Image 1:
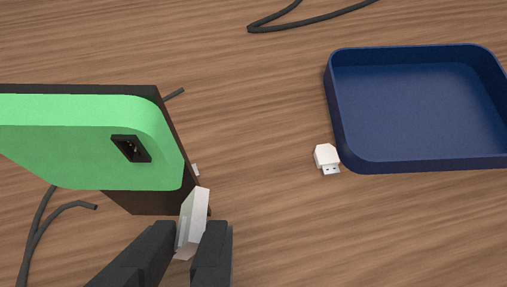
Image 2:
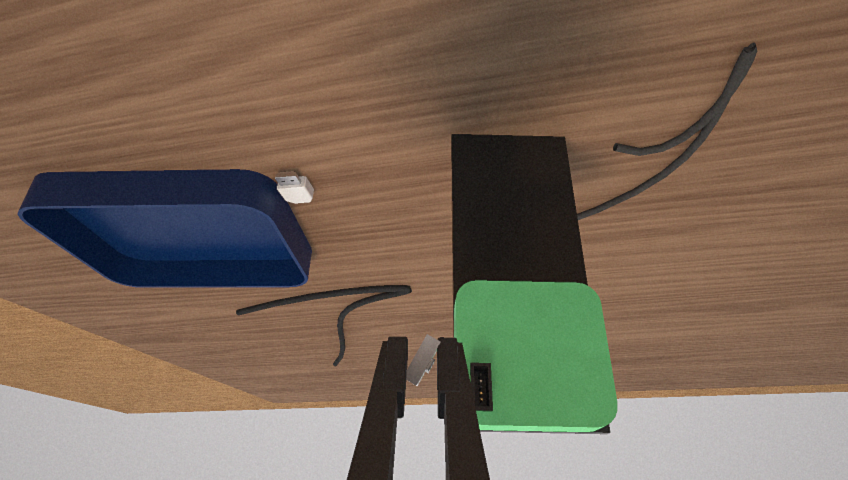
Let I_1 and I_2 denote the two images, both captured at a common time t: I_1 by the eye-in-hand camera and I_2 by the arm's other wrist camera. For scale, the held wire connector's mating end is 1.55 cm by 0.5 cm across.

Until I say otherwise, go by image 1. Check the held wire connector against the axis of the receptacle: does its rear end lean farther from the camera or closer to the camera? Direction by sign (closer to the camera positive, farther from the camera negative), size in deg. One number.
10

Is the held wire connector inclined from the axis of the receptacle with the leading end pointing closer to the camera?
No

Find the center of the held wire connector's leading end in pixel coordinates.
(195, 196)

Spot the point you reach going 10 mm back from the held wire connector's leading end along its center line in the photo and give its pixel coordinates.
(191, 222)

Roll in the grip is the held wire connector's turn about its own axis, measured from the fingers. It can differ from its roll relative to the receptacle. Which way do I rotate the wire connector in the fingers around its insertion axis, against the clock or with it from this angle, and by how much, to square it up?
Against the clock, 29°

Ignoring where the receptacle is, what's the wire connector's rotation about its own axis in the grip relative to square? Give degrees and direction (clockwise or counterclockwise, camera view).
29° clockwise

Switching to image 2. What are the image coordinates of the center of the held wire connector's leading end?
(422, 364)

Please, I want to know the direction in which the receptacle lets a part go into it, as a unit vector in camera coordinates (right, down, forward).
[-0.02, 0.48, 0.88]

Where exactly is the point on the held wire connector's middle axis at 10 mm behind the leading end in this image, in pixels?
(422, 361)

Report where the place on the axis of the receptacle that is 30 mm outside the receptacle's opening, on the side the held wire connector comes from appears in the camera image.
(491, 367)

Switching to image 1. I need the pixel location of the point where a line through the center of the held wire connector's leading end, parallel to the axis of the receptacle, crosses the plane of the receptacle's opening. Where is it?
(199, 157)

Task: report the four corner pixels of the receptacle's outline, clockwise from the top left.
(115, 141), (132, 141), (146, 161), (132, 161)

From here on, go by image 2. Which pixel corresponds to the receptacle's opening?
(481, 385)

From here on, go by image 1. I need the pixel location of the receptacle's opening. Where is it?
(132, 151)

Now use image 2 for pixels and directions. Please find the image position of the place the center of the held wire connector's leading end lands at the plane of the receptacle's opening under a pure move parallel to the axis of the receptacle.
(421, 374)

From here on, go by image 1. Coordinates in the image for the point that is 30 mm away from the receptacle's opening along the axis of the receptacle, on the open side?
(112, 233)

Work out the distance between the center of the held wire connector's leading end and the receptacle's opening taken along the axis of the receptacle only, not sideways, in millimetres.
15.6

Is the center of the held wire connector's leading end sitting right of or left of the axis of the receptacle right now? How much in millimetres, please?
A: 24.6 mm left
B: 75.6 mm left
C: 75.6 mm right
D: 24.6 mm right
D

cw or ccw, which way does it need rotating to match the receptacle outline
ccw

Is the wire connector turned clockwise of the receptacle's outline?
Yes.

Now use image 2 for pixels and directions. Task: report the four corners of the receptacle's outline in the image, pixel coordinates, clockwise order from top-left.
(473, 365), (487, 366), (489, 406), (475, 406)
